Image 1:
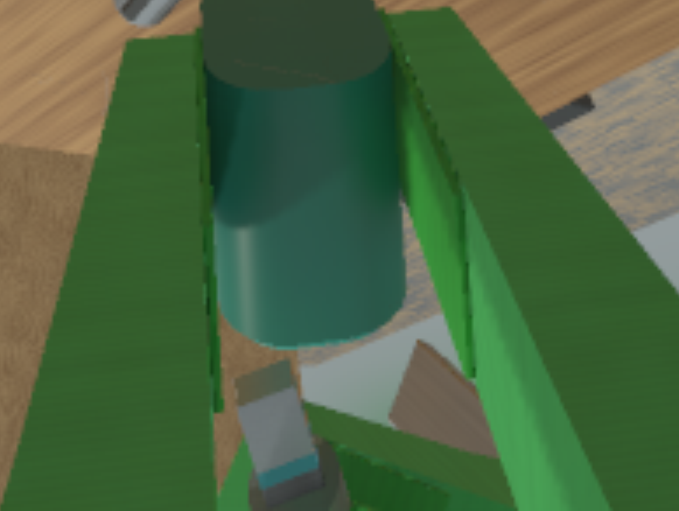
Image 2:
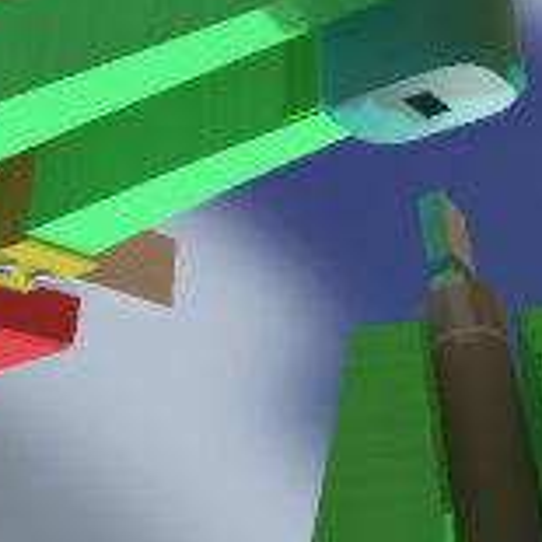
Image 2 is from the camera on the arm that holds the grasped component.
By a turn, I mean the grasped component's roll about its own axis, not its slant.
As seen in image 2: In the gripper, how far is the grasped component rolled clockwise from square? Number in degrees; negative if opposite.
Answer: -28

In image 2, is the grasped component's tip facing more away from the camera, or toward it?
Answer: away

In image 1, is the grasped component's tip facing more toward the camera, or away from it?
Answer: toward
